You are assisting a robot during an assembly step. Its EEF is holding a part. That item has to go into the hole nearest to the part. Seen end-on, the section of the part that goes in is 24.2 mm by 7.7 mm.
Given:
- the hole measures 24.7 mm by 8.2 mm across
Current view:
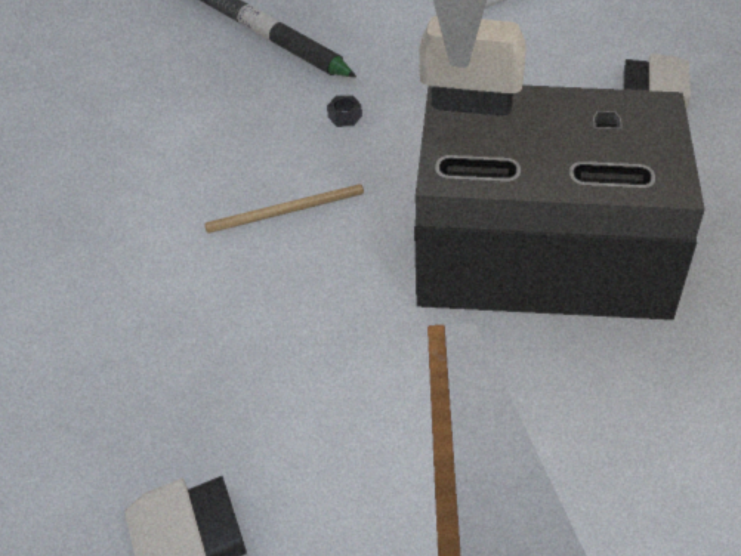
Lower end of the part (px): [471, 105]
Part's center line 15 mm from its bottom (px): [472, 65]
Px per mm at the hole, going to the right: 3.1
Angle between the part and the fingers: 1.8°
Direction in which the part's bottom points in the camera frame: [-0.01, 0.73, 0.69]
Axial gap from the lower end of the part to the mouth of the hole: 26.2 mm
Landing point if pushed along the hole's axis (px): [469, 167]
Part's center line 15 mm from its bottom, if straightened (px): [472, 65]
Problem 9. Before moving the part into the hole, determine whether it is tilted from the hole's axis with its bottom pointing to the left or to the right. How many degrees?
Right, 0.6°
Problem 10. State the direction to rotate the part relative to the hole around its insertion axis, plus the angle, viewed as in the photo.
counterclockwise, 5.2°
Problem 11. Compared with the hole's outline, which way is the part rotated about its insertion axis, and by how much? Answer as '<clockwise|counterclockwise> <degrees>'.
clockwise 5.2
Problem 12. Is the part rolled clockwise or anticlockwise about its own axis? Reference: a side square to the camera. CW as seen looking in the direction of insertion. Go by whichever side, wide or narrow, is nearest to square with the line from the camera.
Clockwise
